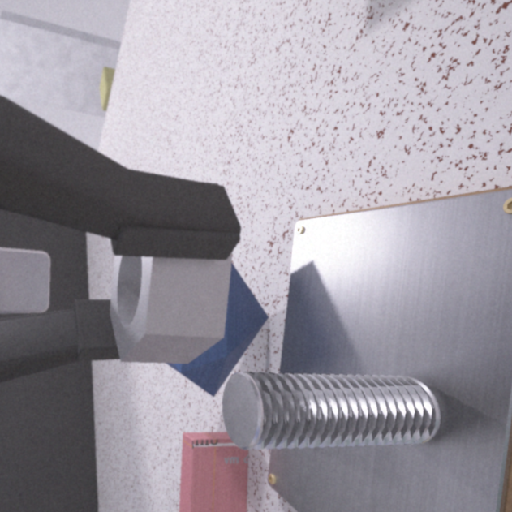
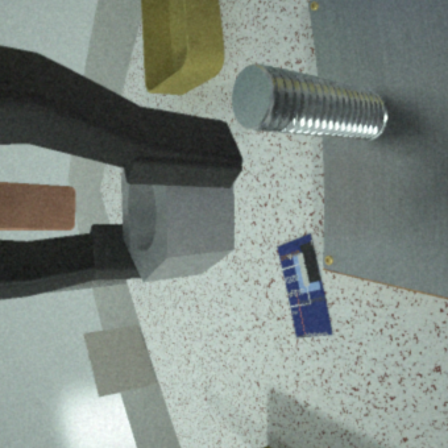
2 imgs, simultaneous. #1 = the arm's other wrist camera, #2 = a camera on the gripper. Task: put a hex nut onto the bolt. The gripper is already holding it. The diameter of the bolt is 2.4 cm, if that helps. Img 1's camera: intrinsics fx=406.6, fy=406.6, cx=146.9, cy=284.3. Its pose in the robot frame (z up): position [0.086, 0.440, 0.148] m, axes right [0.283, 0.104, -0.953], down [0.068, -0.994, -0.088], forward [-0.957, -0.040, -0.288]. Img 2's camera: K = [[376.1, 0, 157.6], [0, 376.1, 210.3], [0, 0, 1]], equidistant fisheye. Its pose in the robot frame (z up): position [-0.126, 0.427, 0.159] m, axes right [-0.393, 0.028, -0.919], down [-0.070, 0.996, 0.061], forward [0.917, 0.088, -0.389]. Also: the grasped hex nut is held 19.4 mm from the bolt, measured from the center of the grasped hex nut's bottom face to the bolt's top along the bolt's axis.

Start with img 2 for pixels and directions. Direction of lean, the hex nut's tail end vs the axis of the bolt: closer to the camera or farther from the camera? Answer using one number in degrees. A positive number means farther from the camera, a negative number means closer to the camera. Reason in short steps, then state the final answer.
If it were straight, the hex nut would be seen about 60° from end-on
It's seen about 61° from end-on
Its tail end leans 61 - 60 = 1° farther from the camera, so its leading end points closer to the camera
=> 1

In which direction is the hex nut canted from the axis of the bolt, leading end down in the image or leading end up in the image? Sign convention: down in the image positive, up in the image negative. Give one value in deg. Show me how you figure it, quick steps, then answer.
Leading end at x=201, y=206
20 mm back along its center line: x=141, y=209
If it were straight, that would be at x=142, y=209
The difference has a component of 0.2 px up in the image
At about 3.34 px/mm, that's 0.2 / 3.34 = 0.1 mm
Its tail end leans asin(0.1 / 20) = 0° that way
=> 0
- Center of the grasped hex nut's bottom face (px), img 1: x=196, y=287
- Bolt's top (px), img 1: x=238, y=409
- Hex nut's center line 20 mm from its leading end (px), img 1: x=129, y=281
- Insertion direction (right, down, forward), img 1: [0.95, 0.09, 0.29]
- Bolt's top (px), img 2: x=249, y=96
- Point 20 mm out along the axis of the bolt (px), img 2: x=198, y=90
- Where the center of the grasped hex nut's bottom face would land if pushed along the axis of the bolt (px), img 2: x=250, y=203
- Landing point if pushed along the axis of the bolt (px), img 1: x=255, y=293

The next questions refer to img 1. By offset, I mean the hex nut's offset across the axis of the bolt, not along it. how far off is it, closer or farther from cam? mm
closer, 9.0 mm
